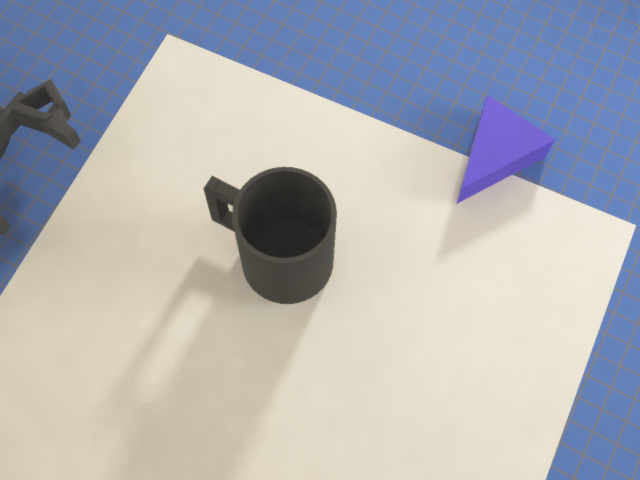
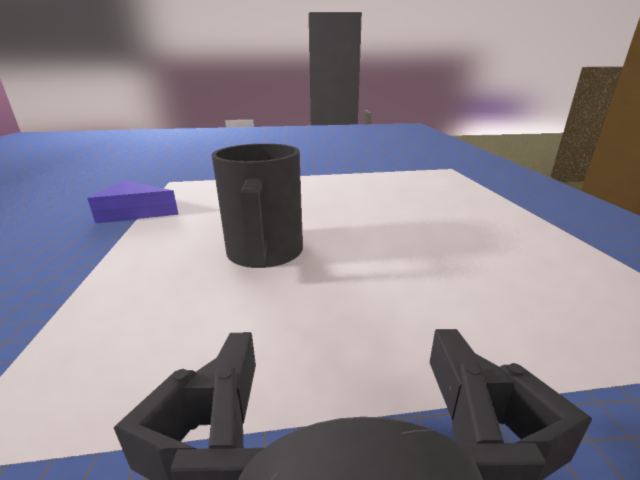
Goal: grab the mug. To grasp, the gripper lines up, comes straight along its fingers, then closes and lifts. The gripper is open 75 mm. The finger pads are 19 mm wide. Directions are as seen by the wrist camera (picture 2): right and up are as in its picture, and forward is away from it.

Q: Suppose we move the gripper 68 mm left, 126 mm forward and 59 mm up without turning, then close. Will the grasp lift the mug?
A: Yes
